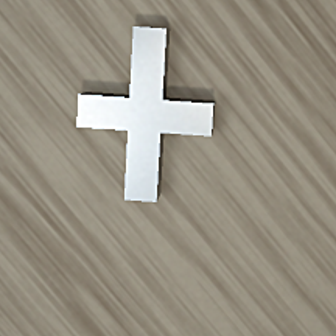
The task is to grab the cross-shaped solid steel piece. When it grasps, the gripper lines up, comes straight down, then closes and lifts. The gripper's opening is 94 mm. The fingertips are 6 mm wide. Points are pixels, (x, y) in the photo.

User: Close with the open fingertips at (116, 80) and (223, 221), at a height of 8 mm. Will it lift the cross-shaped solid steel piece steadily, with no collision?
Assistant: Yes
